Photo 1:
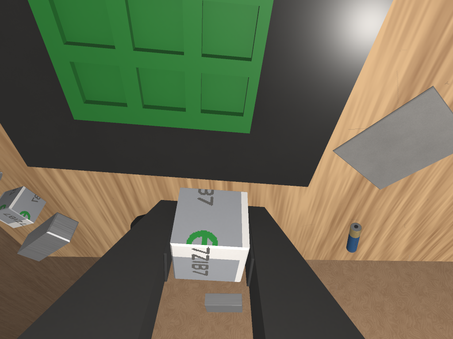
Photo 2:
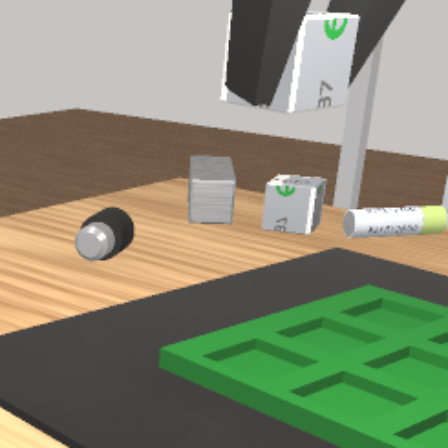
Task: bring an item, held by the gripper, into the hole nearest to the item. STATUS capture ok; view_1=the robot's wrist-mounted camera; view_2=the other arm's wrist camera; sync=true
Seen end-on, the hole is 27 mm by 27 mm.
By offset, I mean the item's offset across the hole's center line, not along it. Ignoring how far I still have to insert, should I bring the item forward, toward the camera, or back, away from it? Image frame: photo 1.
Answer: I should bring it forward.
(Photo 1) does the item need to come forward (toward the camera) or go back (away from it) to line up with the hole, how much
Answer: forward, 4.0 mm
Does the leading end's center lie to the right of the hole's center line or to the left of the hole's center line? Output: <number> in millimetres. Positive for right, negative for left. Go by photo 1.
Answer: -1.5
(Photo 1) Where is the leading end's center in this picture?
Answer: (212, 208)
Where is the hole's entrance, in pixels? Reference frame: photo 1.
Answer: (223, 96)
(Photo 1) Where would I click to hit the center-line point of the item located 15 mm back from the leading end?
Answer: (210, 241)
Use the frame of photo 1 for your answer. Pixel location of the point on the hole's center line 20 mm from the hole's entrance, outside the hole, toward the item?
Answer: (222, 115)
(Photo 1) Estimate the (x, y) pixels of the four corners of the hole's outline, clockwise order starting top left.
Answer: (201, 73), (249, 77), (243, 116), (200, 113)
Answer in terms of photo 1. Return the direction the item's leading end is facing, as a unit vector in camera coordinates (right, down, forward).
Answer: [0.02, -0.71, 0.71]
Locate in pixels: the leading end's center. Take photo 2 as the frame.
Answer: (282, 104)
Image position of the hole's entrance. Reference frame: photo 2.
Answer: (260, 358)
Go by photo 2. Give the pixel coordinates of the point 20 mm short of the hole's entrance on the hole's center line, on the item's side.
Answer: (266, 300)
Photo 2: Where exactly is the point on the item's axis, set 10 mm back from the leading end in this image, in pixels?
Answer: (286, 68)
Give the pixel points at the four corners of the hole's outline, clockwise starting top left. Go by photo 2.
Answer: (201, 355), (256, 338), (319, 361), (264, 381)
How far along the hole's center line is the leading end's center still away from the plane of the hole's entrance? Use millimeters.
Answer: 79.3 mm
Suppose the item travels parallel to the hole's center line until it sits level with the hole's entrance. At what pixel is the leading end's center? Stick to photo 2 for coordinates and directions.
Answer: (253, 354)
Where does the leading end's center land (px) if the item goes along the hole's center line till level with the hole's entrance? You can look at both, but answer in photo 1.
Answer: (220, 101)
